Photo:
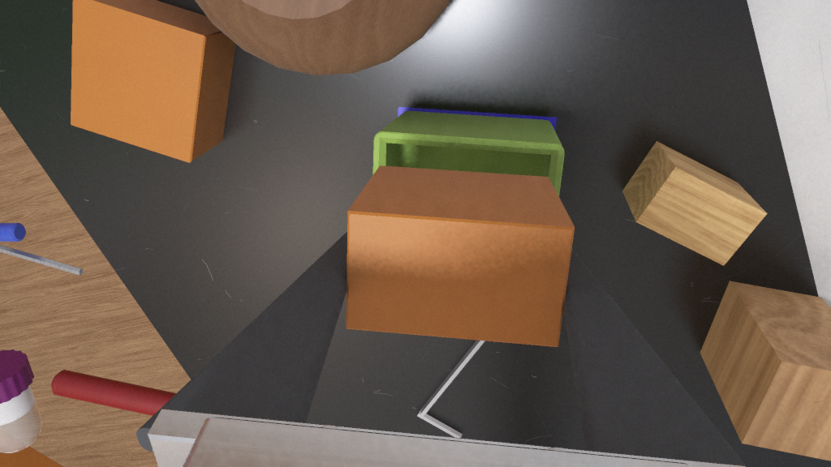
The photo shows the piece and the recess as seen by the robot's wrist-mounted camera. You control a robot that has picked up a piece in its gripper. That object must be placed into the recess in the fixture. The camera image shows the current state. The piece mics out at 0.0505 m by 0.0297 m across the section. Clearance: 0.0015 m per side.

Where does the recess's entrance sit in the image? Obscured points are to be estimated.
[463, 198]
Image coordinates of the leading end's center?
[459, 217]
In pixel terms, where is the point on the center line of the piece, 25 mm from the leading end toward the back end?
[457, 244]
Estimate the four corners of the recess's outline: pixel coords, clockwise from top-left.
[385, 143], [551, 156], [539, 252], [382, 238]
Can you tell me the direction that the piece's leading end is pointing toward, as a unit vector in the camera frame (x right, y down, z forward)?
[0.09, -0.31, 0.95]
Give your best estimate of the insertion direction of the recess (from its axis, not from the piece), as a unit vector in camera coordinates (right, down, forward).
[0.14, -0.31, 0.94]
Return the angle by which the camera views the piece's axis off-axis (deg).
17
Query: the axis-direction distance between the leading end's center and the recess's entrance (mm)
15
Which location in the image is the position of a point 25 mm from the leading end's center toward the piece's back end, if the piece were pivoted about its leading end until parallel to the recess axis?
[453, 244]
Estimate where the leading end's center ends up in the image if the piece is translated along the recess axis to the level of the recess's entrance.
[463, 204]
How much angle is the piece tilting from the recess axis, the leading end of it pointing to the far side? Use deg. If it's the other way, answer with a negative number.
1
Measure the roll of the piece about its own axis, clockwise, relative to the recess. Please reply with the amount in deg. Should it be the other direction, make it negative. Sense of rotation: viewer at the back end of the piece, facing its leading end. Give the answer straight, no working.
0
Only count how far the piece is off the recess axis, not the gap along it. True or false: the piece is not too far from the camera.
False
